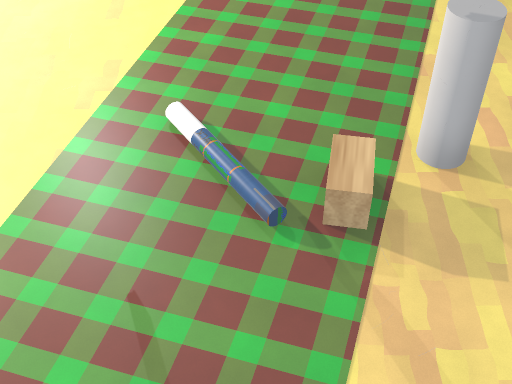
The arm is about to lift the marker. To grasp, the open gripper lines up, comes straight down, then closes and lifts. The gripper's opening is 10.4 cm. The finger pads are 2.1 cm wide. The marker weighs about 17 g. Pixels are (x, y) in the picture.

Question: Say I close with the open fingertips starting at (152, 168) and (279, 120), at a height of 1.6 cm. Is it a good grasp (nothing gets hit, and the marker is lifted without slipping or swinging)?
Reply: No.
